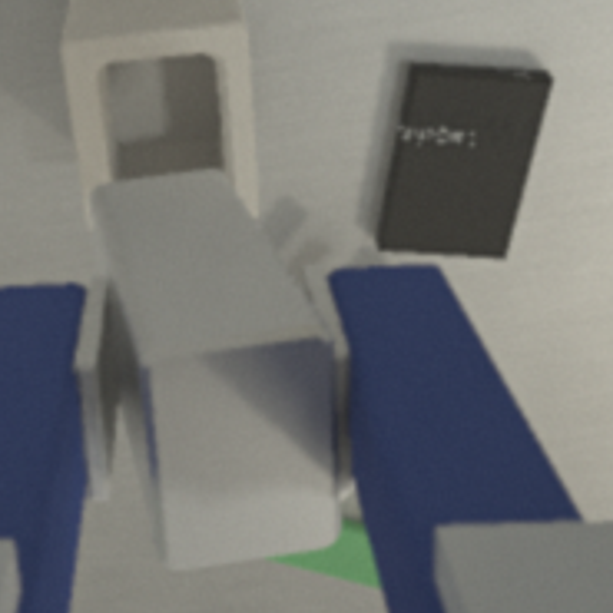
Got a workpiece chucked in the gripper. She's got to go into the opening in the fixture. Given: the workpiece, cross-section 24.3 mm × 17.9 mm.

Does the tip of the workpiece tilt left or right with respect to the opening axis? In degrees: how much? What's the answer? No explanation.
left, 9 degrees
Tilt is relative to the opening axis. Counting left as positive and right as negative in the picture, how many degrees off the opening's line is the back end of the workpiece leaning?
-9°
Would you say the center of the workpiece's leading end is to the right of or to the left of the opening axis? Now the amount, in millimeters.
0 mm
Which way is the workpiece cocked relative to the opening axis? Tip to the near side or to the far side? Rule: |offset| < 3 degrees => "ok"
far side
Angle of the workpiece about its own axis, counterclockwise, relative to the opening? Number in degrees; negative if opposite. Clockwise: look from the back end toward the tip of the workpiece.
-2
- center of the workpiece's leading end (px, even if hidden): (164, 262)
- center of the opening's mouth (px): (162, 134)
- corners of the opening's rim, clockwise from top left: (94, 67), (216, 55), (227, 198), (113, 208)
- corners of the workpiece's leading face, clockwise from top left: (93, 188), (219, 172), (230, 331), (111, 348)
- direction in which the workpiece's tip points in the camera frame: [-0.10, -0.34, 0.94]
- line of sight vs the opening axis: 26 degrees
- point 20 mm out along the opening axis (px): (163, 197)
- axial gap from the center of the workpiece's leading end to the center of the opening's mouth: 37 mm
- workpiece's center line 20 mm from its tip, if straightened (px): (164, 356)
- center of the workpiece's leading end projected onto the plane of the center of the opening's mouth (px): (163, 135)
